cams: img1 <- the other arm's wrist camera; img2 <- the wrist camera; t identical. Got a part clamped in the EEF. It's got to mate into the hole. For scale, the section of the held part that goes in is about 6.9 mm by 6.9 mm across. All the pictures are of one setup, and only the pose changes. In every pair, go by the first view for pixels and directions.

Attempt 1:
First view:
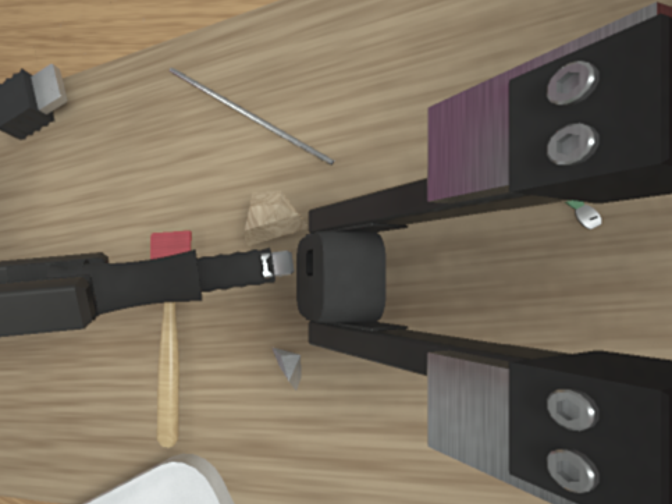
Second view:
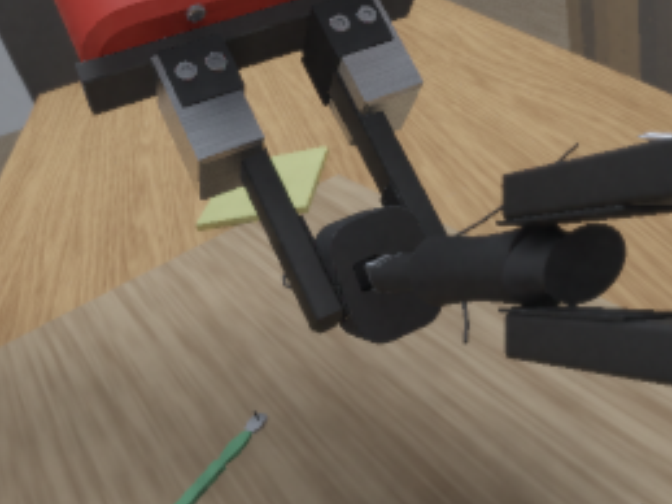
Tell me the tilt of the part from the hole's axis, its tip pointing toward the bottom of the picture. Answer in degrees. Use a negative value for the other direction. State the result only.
-8

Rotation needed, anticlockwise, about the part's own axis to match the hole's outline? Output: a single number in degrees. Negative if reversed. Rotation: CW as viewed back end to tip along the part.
-2
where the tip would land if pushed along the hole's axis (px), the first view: [309, 262]

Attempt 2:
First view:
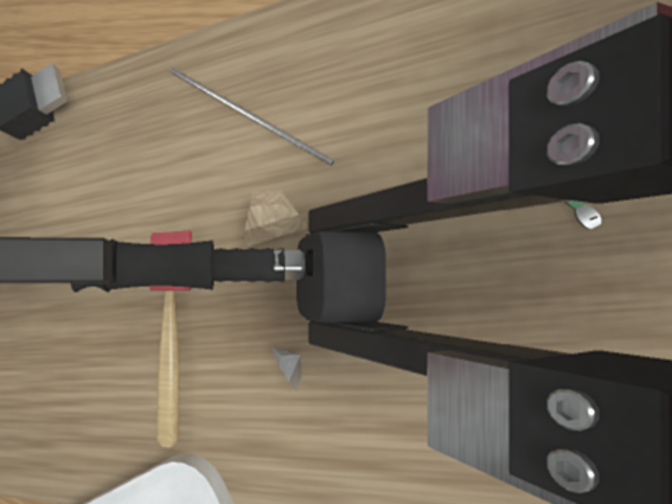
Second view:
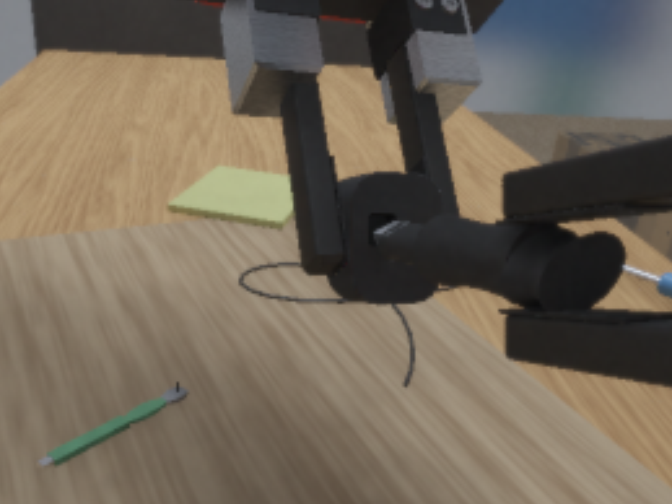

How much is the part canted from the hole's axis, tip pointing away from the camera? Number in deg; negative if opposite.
-5

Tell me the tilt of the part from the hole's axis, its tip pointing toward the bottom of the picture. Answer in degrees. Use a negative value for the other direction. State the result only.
0

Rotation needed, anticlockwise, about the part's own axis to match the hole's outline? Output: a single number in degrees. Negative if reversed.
-28
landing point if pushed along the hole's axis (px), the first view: [307, 265]

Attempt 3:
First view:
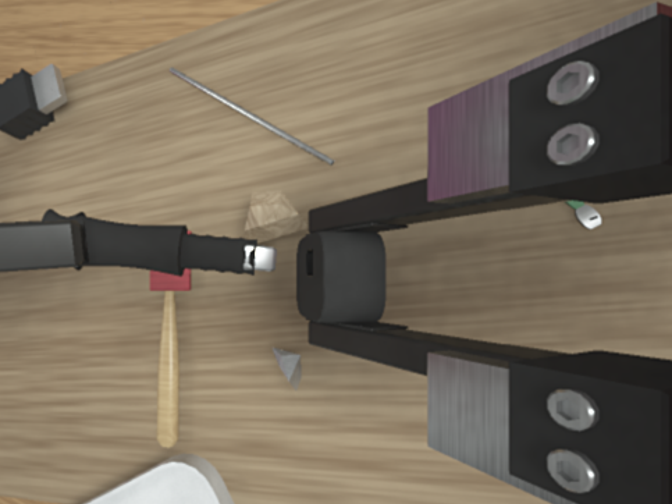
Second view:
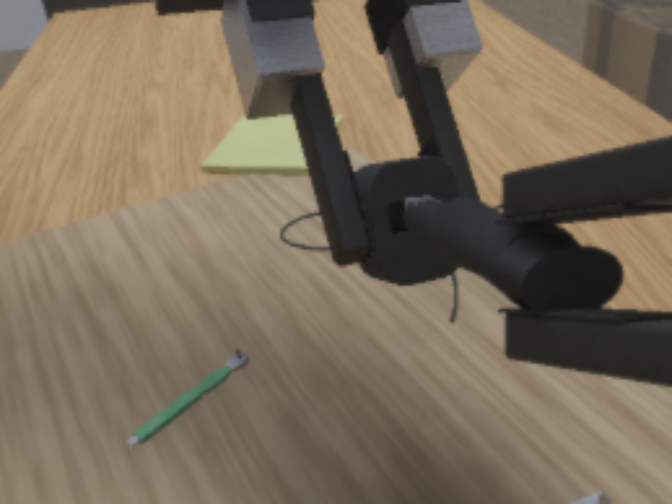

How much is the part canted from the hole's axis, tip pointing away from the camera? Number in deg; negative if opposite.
-7

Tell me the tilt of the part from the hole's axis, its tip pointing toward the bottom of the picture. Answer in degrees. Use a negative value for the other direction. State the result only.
5

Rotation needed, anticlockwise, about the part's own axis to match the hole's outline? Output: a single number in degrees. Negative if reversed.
5
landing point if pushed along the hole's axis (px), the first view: [311, 259]

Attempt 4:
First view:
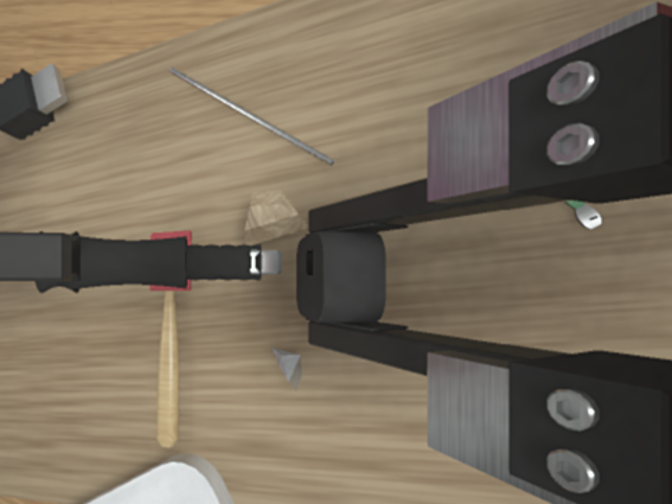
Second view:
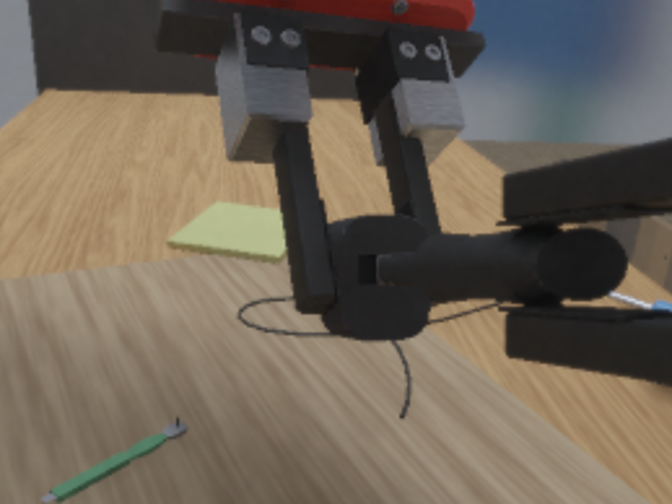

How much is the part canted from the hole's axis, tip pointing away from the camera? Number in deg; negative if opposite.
0

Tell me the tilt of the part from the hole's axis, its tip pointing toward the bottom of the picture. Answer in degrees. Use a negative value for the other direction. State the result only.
0

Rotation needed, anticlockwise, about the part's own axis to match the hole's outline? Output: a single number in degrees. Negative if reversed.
0
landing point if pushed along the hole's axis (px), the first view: [309, 262]

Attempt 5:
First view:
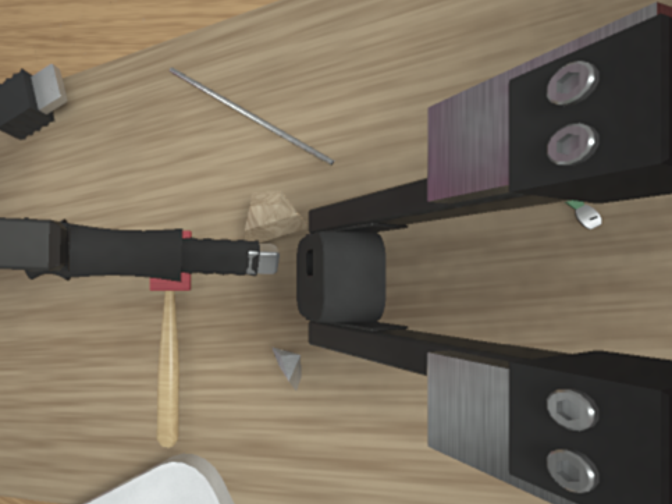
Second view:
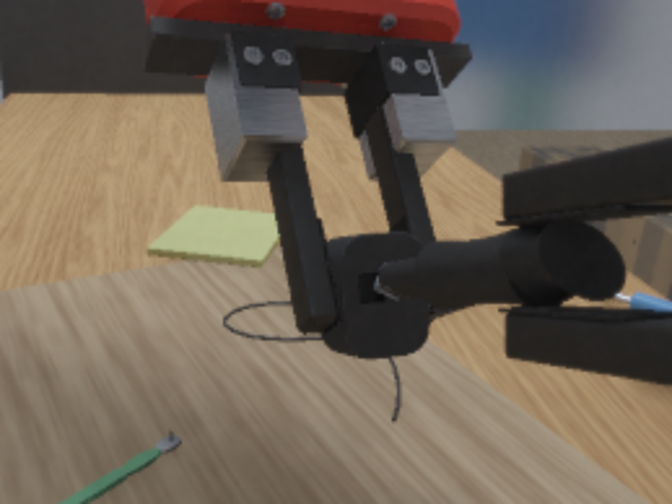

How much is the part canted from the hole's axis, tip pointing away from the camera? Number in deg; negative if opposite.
3

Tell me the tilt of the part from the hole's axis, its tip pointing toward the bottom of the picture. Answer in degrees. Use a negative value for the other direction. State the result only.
2

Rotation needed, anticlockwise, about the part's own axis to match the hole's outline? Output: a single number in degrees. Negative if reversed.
27
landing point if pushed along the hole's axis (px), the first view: [311, 259]

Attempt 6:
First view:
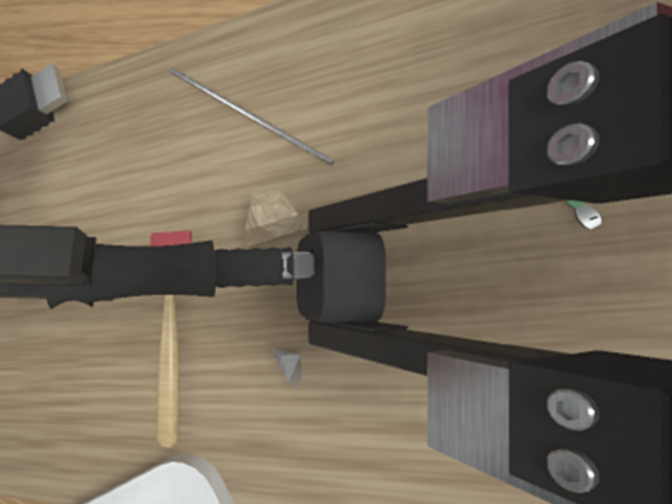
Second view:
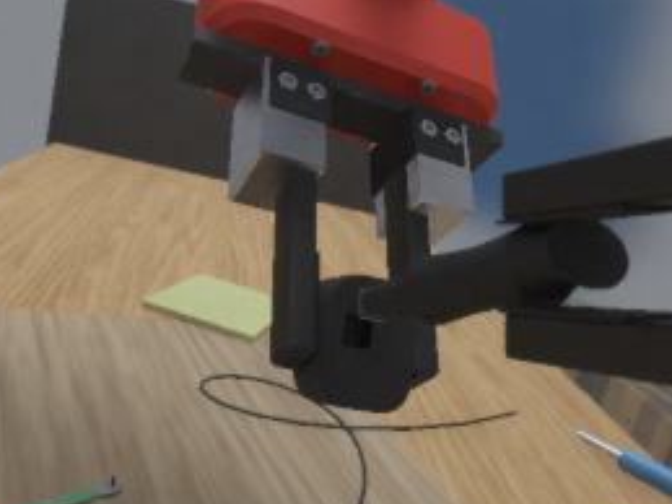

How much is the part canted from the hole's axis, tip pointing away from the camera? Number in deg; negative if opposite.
5

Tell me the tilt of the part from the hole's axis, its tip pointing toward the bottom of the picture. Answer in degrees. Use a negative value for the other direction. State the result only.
-2

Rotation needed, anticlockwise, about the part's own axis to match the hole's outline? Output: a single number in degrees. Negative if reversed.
-3
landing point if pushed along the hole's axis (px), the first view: [315, 265]
